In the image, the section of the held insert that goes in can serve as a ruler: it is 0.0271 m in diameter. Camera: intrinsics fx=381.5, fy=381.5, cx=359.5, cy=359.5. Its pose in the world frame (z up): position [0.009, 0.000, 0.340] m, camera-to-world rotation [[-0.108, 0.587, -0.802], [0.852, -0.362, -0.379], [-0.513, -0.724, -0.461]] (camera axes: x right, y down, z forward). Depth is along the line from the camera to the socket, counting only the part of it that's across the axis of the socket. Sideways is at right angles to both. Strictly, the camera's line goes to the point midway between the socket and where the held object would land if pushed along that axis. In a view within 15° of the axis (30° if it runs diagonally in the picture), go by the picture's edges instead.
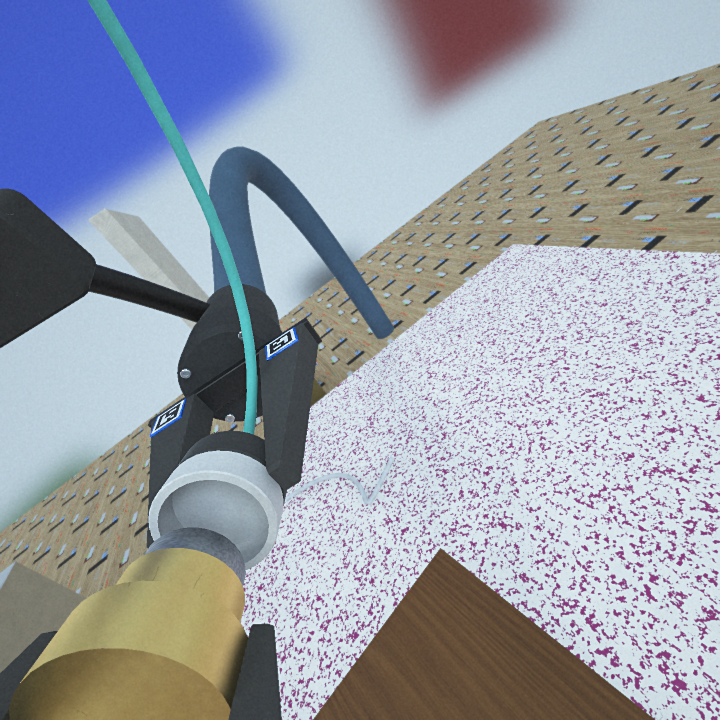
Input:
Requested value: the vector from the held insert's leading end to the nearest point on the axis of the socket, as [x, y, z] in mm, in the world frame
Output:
[-2.9, 6.2, 4.3]
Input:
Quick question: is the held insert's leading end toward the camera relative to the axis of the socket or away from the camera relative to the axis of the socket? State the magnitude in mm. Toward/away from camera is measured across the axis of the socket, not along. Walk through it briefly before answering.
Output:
Leading end at [196, 566], socket at [213, 526]
Gap along the axis ≈ 6.5 mm
Pushed straight in, it lands at [204, 548]
Its miss has a component of 23.1 px away from the camera
Scale that way ≈ 2.87 px/mm
Offset = 23.1 / 2.87 = 8.0 mm
=> away, 8.0 mm
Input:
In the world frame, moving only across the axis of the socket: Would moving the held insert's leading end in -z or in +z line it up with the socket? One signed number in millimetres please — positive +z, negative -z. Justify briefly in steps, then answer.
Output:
Move right ≈ -0.1 mm, along [0.00, 0.56, -0.83]
Move away from the camera ≈ -8.0 mm, along [0.36, -0.77, -0.52]
z: -0.1 × -0.83 + -8.0 × -0.52 = 4.2 mm
=> 4.2
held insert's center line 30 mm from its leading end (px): [141, 689]
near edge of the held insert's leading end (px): [212, 530]
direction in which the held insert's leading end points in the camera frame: [-0.04, -0.30, 0.95]
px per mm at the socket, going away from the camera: 2.9
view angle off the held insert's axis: 48°
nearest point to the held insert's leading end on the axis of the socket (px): [206, 544]
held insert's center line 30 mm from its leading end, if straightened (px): [142, 688]
